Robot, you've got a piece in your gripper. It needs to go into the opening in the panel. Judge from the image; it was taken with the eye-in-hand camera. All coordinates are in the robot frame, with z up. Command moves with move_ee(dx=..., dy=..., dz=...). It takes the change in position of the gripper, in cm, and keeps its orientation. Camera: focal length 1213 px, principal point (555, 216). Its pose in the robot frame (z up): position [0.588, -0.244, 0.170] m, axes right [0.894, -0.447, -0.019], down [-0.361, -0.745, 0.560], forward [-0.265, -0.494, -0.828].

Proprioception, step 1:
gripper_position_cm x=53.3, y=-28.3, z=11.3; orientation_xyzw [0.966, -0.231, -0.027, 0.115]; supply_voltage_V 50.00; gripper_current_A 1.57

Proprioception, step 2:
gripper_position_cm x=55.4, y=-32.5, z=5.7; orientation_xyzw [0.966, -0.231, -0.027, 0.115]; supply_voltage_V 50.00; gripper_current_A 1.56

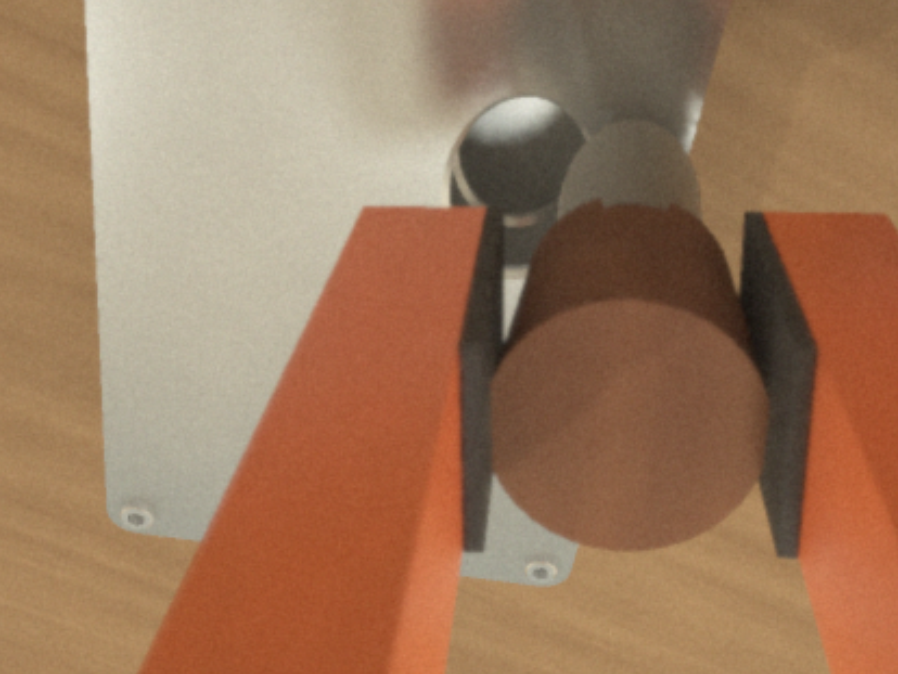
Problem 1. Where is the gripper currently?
x=55.4, y=-32.5, z=5.7

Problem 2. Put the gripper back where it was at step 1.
move_ee(dx=-2.1, dy=4.2, dz=5.6)

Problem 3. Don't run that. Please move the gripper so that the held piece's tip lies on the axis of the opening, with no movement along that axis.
move_ee(dx=-1.4, dy=0.5, dz=0.0)
